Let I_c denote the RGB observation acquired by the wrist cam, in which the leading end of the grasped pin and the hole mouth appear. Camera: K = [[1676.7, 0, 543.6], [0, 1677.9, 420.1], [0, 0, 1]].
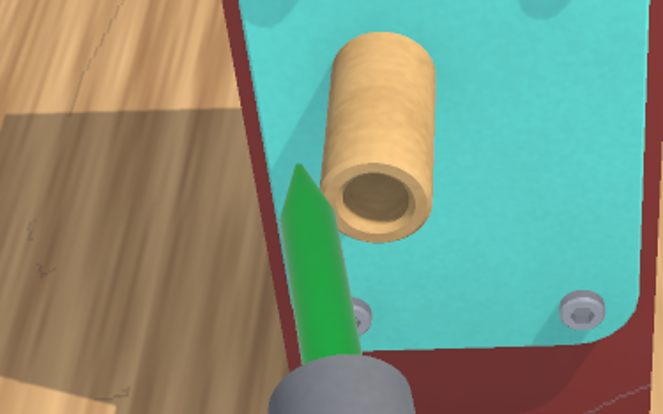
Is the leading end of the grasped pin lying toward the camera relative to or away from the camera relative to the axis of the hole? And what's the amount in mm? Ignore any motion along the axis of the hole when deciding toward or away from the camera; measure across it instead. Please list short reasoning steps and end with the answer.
Tip at (298, 166), hole at (375, 203)
Gap along the axis ≈ 3.8 mm
Pushed straight in, it lands at (302, 134)
Its miss has a component of 61.0 px toward the camera
Scale that way ≈ 10.22 px/mm
Offset = 61.0 / 10.22 = 6.0 mm
Answer: toward, 6.0 mm

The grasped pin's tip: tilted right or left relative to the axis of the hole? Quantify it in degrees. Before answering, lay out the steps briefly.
Tip at (298, 166)
20 mm back along its center line: (331, 357)
If it were straight, that would be at (276, 360)
The difference has a component of 54.8 px right
At about 15.41 px/mm, that's 54.8 / 15.41 = 3.6 mm
Its rear end leans asin(3.6 / 20) = 10° that way, so its tip points left
Answer: left, 10°

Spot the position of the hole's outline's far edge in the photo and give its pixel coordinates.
(372, 228)

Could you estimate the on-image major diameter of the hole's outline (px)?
67 px

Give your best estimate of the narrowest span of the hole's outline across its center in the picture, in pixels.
51 px

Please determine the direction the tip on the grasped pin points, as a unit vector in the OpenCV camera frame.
[-0.20, -0.73, 0.66]

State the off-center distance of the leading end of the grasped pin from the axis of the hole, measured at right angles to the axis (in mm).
8.5 mm
